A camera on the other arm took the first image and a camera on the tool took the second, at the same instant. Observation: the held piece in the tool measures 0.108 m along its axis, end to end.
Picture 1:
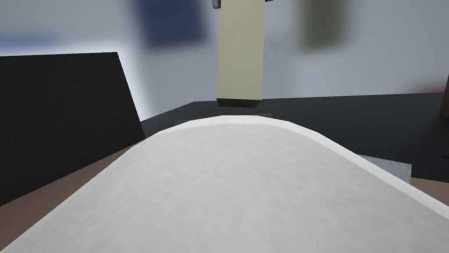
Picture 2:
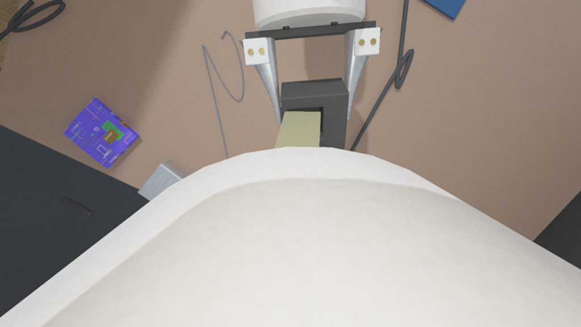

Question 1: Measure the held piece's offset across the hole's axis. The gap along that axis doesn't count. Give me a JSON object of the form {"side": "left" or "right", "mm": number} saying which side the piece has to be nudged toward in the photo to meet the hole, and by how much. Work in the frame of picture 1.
{"side": "left", "mm": 2.8}

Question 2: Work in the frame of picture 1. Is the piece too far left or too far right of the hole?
right

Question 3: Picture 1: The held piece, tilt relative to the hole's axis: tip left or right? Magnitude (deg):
7° left

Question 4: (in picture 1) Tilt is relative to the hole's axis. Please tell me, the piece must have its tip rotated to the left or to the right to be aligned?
To the right.

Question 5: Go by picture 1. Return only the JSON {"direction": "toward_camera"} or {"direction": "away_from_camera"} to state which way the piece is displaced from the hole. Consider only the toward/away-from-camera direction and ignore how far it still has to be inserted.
{"direction": "toward_camera"}

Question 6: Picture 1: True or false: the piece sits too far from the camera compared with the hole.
False

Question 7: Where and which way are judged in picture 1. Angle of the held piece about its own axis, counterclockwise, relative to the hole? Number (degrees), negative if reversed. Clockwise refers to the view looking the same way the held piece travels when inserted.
-2

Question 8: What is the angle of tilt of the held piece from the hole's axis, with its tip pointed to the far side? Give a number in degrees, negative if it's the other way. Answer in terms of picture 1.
-1
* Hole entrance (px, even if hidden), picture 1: [234, 120]
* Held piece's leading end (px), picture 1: [237, 103]
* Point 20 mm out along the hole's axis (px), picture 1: [232, 88]
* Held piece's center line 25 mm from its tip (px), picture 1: [239, 63]
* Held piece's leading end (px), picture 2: [302, 127]
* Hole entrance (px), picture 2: [305, 124]
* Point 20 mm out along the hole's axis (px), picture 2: [307, 138]
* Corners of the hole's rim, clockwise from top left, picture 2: [287, 109], [323, 106], [323, 137], [290, 139]
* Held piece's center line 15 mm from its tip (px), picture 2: [301, 138]
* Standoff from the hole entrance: 9.5 mm
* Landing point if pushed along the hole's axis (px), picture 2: [302, 120]
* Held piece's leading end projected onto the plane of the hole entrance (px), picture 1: [239, 119]
